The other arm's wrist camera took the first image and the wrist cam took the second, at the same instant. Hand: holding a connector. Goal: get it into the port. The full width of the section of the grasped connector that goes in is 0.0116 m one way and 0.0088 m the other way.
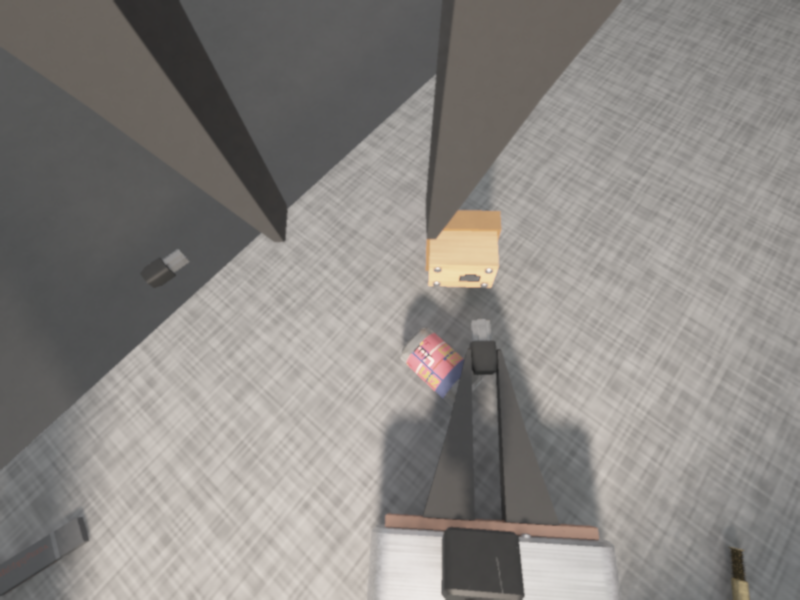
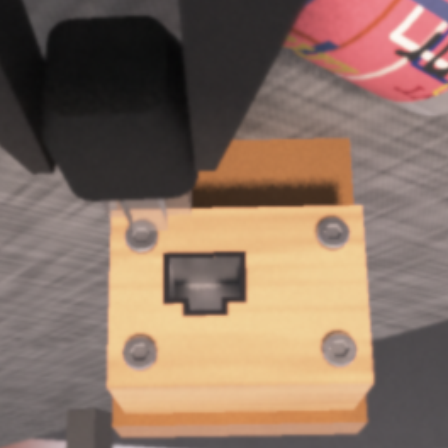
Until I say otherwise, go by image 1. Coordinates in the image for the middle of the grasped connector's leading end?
(480, 321)
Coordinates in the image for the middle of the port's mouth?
(469, 278)
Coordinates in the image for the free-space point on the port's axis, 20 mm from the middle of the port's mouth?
(470, 305)
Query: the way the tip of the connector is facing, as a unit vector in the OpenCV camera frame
[0.00, -0.91, 0.41]
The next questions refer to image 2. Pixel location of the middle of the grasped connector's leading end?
(150, 194)
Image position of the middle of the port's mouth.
(204, 277)
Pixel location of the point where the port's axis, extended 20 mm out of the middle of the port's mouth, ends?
(200, 235)
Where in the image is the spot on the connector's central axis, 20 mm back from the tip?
(127, 128)
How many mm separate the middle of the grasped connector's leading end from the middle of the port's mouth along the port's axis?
30.5 mm
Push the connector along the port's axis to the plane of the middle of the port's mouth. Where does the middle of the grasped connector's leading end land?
(166, 265)
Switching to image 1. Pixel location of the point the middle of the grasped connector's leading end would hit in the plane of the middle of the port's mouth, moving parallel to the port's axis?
(478, 280)
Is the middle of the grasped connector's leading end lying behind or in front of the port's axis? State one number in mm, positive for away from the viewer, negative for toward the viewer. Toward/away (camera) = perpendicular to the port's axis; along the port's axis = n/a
3.0
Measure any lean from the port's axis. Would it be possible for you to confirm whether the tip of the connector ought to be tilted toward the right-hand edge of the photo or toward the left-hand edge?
It ought to be tilted toward the right-hand edge.
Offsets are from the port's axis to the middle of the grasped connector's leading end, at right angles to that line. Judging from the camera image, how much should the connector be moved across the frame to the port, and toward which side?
6.2 mm toward the left
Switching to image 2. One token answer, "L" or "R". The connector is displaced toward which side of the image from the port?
L
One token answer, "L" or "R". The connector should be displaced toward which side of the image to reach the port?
R
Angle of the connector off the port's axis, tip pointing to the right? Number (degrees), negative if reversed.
3
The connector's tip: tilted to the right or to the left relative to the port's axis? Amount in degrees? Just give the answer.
3° right
